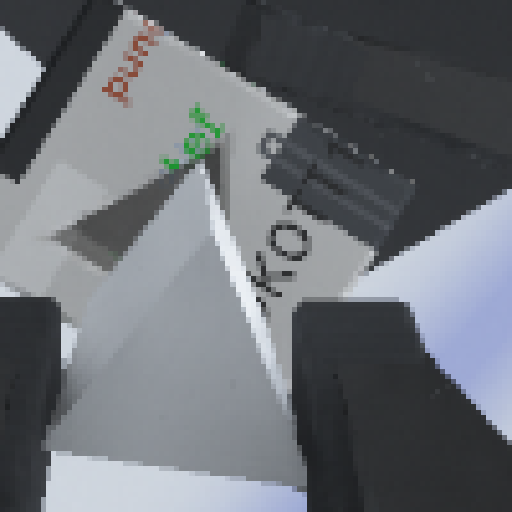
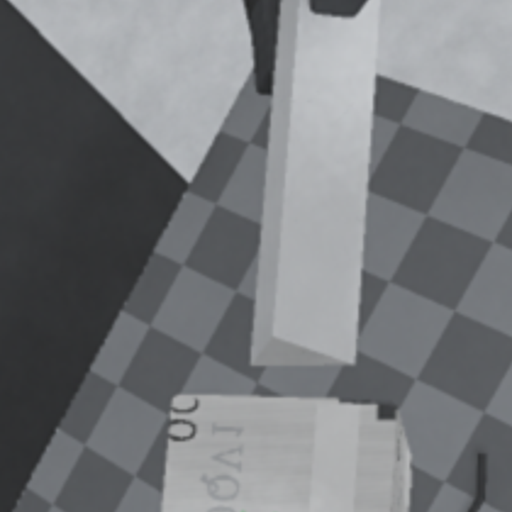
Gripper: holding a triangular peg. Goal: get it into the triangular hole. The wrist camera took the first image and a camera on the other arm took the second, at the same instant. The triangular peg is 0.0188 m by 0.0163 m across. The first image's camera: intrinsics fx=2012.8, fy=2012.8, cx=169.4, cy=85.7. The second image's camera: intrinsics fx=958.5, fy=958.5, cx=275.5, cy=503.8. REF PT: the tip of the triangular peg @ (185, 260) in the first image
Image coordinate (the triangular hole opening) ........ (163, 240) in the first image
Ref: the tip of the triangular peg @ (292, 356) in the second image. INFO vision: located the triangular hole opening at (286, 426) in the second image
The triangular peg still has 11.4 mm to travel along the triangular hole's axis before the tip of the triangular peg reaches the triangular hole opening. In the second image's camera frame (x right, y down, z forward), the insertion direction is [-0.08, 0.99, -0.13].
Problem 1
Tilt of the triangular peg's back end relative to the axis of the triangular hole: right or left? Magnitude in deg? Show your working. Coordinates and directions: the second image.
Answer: Tip at (292, 356)
50 mm back along its center line: (314, 76)
If it were straight, that would be at (314, 76)
The difference has a component of 0.0 px right
At about 5.76 px/mm, that's 0.0 / 5.76 = 0.0 mm
Its back end leans asin(0.0 / 50) = 0° that way
Answer: 0 degrees
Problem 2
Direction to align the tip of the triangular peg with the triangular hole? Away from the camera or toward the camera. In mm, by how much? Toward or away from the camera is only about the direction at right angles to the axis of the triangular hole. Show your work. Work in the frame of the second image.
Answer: Tip at (292, 356), triangular hole at (286, 426)
Gap along the axis ≈ 11.4 mm
Pushed straight in, it lands at (287, 423)
Its miss has a component of 3.2 px toward the camera
Scale that way ≈ 1.25 px/mm
Offset = 3.2 / 1.25 = 2.6 mm
Answer: 2.6 mm away
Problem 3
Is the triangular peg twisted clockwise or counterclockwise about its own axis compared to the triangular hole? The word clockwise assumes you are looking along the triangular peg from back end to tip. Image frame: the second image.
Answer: counterclockwise
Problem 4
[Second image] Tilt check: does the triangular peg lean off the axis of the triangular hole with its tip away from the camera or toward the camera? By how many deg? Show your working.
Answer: Tip at (292, 356)
50 mm back along its center line: (314, 76)
If it were straight, that would be at (314, 76)
The difference has a component of 0.0 px away from the camera
At about 3.28 px/mm, that's 0.0 / 3.28 = 0.0 mm
Its back end leans asin(0.0 / 50) = 0° that way
Answer: 0 degrees
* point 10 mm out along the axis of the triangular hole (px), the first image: (163, 250)
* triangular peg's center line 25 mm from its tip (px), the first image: (186, 290)
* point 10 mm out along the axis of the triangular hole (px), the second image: (291, 368)
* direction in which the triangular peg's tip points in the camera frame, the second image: [-0.08, 0.99, -0.13]
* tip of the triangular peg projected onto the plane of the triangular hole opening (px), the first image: (185, 248)
